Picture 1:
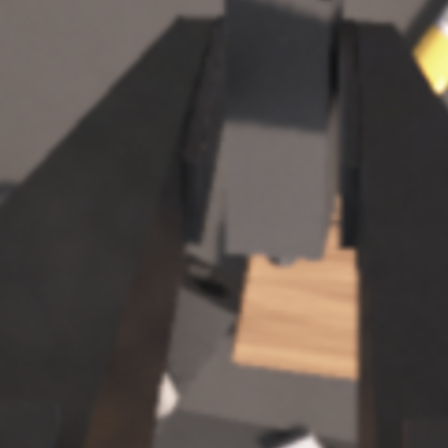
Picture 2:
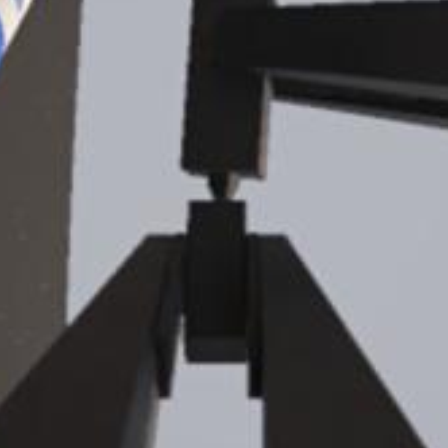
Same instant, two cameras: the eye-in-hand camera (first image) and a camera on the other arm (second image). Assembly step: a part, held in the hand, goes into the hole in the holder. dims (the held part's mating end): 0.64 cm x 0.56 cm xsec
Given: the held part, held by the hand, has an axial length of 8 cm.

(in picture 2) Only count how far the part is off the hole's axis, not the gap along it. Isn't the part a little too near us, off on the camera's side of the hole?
No
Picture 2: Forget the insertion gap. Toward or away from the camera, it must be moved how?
Toward the camera
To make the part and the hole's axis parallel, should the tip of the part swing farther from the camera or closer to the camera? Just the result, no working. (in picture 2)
Closer
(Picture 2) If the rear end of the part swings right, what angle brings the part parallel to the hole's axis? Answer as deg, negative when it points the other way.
-3
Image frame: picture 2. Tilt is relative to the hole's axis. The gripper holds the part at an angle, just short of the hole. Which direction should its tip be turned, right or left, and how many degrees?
Right, 3 degrees
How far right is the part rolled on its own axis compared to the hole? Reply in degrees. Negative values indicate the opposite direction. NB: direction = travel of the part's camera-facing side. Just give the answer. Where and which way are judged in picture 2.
-7
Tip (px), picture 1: [282, 261]
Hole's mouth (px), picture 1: [209, 282]
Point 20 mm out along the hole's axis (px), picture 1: [283, 167]
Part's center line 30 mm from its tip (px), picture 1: [286, 55]
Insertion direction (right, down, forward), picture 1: [-0.51, 0.84, 0.19]
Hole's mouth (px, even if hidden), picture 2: [217, 215]
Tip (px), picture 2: [222, 199]
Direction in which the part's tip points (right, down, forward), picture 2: [-0.06, 0.99, -0.14]
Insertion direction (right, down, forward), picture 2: [0.00, 0.79, -0.61]
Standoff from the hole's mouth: 8.2 mm
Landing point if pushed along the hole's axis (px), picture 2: [221, 235]
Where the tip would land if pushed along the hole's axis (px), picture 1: [251, 306]
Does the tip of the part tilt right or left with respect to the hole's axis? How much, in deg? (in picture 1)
Right, 28°
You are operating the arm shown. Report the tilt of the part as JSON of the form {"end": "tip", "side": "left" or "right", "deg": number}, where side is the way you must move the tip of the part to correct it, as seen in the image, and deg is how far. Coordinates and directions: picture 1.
{"end": "tip", "side": "left", "deg": 28}
